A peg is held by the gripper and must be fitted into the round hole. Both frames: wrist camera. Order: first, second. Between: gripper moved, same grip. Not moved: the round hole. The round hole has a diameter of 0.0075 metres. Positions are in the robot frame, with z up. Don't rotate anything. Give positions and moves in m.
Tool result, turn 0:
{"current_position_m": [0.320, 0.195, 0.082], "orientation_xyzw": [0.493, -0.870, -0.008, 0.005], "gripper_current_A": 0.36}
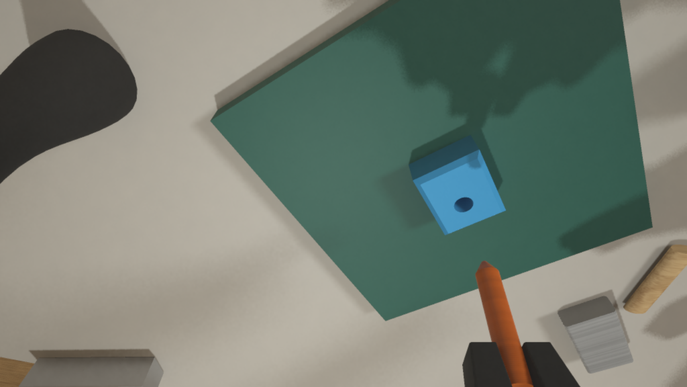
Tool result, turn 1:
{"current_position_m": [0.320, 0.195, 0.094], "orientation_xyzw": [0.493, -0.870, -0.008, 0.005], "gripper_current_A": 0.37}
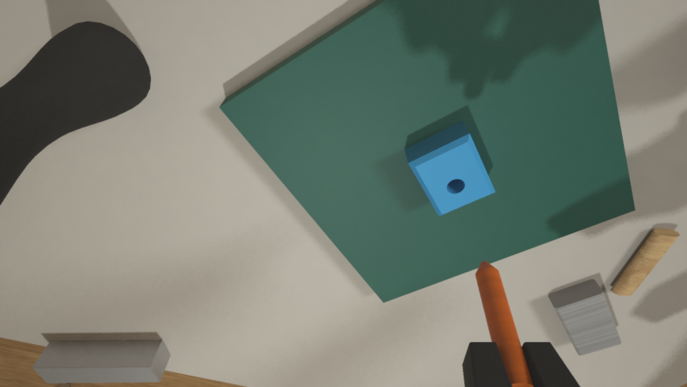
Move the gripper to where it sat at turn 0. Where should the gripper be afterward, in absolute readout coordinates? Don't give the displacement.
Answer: [0.320, 0.195, 0.082]

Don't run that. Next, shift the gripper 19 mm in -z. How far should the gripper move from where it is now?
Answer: [0.000, 0.000, -0.019]
